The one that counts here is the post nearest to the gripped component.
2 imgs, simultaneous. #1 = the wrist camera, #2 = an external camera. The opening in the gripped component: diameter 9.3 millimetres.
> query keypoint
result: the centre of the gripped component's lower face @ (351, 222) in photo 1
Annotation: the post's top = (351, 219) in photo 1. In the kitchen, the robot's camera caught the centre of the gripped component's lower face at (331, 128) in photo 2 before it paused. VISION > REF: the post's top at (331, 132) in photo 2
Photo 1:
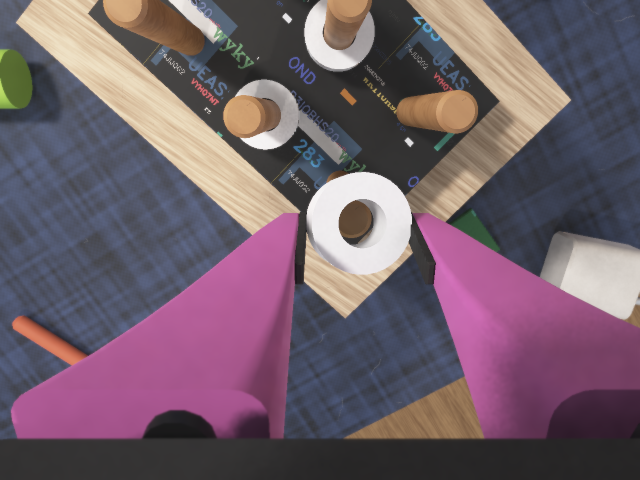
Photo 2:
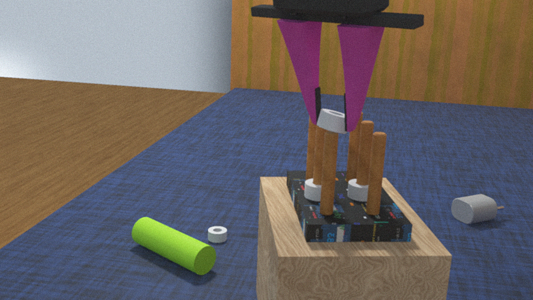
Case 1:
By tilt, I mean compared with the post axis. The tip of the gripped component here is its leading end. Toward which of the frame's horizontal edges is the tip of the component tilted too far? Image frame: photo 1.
Toward the bottom edge
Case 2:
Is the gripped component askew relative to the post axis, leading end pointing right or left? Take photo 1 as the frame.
Left
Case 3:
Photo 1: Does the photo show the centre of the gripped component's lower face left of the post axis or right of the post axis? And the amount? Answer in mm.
0.2 mm left
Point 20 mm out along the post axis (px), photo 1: (359, 243)
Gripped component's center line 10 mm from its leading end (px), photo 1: (362, 223)
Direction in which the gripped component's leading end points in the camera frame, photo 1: [-0.14, -0.06, 0.99]
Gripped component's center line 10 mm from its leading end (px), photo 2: (336, 113)
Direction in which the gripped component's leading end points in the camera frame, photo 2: [-0.26, 0.94, 0.22]
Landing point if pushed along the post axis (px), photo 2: (331, 132)
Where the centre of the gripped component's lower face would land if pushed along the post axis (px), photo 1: (351, 220)
